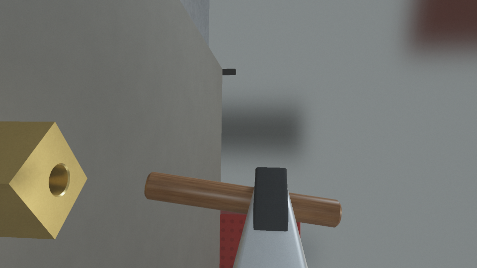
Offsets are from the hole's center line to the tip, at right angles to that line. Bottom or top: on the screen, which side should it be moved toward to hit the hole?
top
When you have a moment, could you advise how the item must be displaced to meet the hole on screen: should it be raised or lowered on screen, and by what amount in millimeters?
Raised, 1.1 mm
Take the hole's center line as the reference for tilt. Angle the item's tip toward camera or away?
away
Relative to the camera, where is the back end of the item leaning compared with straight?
Away from the camera
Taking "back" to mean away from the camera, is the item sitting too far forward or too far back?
too far back
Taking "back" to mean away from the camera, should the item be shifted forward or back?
forward
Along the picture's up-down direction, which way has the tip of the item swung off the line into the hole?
Upward
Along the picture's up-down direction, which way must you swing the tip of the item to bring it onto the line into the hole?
Downward
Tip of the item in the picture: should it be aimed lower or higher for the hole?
lower
